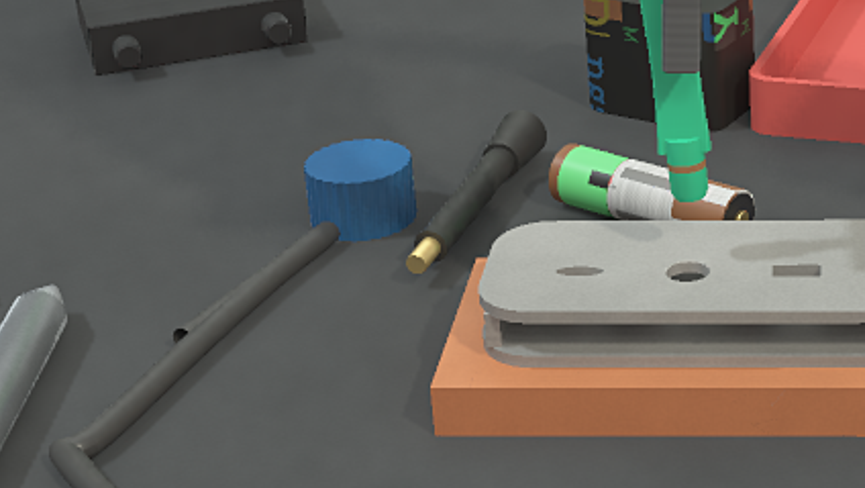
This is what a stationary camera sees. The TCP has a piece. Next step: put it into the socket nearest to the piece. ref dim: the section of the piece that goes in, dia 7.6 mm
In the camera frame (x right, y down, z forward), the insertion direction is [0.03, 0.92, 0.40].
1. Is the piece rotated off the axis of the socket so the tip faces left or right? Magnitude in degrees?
right, 4°
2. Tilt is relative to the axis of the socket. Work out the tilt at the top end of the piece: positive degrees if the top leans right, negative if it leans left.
-4°
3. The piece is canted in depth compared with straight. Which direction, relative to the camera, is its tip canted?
Toward the camera
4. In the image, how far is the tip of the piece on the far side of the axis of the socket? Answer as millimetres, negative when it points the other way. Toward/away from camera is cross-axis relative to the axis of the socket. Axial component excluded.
6
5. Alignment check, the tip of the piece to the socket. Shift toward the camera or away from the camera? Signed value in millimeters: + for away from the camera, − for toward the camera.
-6
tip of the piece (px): (690, 196)
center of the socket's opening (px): (687, 271)
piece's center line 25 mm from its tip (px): (676, 78)
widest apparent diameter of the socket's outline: 43 px
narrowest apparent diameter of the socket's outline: 20 px
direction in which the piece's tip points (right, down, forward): [0.10, 0.93, 0.35]
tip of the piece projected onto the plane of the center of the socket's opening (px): (693, 256)
